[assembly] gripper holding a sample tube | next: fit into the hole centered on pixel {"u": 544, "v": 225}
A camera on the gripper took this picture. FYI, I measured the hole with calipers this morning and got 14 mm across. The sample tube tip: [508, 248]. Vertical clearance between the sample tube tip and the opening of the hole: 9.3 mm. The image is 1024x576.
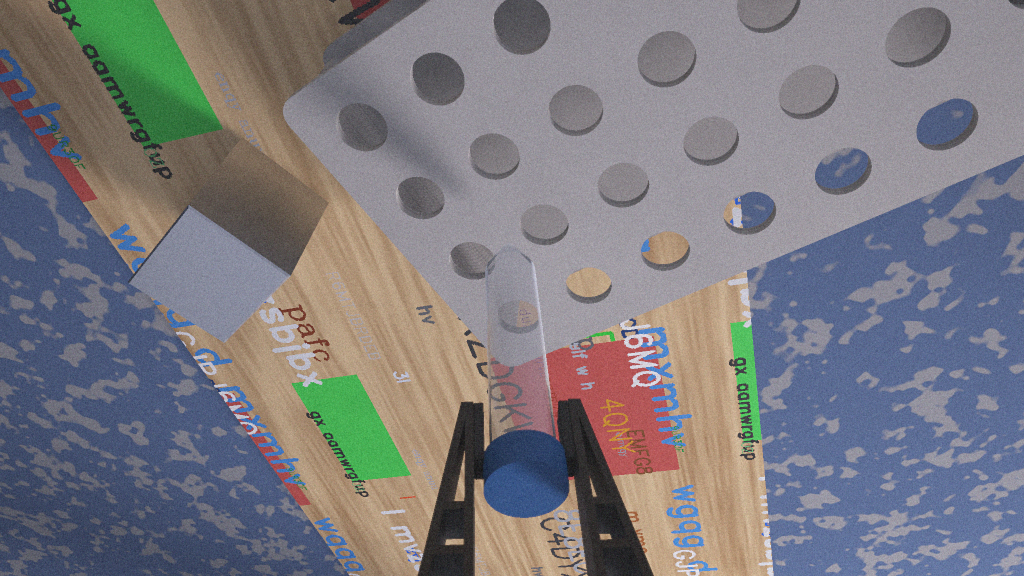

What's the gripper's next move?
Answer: Swing the sample tube's tail end 6.9° left and 4.2° to the far side, pivoting on its tip. Shift the sample tube 9.2 mm right and 3.0 mm to the near side. Then push it straight in.
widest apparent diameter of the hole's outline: 49 px
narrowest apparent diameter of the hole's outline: 41 px
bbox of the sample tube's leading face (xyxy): [502, 243, 514, 253]
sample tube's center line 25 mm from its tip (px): [512, 301]
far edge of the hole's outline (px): [541, 245]
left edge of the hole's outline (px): [519, 222]
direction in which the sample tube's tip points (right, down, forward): [-0.04, -0.58, 0.82]
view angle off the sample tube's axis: 31.9°
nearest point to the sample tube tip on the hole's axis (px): [542, 243]
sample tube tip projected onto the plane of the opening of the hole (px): [511, 230]
